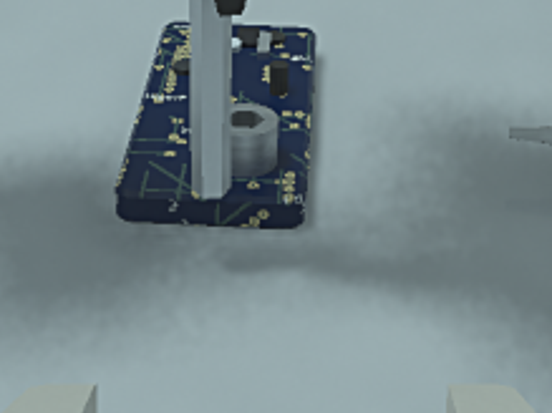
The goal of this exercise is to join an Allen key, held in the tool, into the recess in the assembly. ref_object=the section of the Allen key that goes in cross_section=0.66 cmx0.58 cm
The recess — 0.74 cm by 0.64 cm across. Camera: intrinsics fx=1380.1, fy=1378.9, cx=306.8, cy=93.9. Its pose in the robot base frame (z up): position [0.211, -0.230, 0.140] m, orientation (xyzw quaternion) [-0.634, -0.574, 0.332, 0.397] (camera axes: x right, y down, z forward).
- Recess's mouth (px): (244, 119)
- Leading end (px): (210, 189)
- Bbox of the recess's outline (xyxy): [226, 110, 263, 127]
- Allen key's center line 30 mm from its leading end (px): (210, 33)
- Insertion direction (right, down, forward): [-0.03, 0.89, 0.46]
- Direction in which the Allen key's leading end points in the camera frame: [-0.03, 0.86, 0.50]
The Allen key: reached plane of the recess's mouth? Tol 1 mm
Yes
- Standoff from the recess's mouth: 0 mm
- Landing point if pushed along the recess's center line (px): (210, 191)
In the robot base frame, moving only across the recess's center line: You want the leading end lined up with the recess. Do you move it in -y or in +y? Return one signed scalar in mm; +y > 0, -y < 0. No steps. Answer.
+8
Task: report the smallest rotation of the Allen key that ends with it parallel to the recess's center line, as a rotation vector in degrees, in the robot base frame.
[0, -3, 0]
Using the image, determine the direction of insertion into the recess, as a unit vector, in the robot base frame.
[0.00, 0.00, -1.00]
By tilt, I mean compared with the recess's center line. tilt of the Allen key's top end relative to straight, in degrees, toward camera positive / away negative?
+2.6°
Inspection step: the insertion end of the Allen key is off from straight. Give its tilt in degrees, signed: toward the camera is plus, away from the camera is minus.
-2.6°
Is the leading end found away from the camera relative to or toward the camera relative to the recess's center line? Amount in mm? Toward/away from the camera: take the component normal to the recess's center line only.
Toward, 26 mm
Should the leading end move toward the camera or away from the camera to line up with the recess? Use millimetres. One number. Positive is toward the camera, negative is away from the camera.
-26
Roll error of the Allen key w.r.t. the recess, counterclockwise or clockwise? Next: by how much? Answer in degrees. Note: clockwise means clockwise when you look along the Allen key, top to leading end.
Hard to tell from this view: probably between 7.0° clockwise and 24.0° counterclockwise. A closer look or another angle would help.
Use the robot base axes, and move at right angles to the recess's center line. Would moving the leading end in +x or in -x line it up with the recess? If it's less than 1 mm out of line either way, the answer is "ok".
-x
